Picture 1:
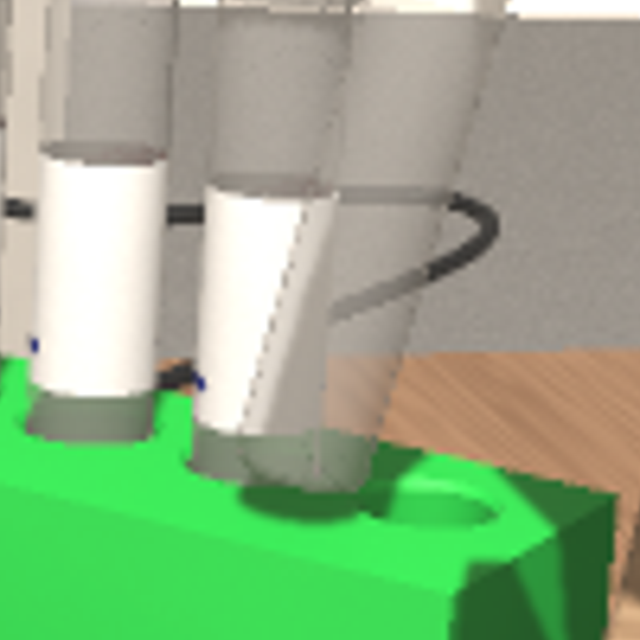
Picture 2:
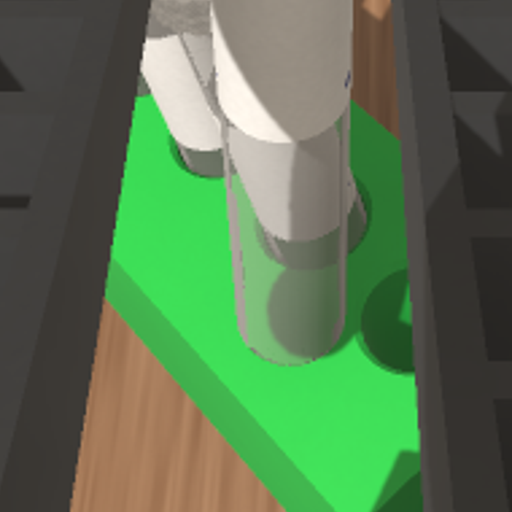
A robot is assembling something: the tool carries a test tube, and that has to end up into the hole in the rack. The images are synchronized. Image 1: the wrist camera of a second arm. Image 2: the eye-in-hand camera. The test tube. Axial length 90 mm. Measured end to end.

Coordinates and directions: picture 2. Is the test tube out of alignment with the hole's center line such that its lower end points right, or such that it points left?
left
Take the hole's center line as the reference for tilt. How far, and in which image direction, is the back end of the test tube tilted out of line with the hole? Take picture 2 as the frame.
10.8° to the right
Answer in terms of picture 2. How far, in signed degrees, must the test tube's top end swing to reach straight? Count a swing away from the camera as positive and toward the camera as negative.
+5.9°
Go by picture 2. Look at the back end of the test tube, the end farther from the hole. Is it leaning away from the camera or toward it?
Toward it
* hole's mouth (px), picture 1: (427, 502)
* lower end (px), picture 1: (297, 471)
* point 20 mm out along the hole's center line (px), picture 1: (444, 293)
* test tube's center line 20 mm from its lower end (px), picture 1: (359, 261)
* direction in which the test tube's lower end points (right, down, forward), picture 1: [-0.30, 0.94, 0.18]
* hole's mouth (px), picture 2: (415, 314)
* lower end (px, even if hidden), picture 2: (291, 317)
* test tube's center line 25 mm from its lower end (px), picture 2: (287, 198)
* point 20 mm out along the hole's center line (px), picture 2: (382, 218)
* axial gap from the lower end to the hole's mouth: 4.1 mm
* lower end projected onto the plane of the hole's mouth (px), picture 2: (299, 335)
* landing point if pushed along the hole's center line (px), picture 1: (294, 514)
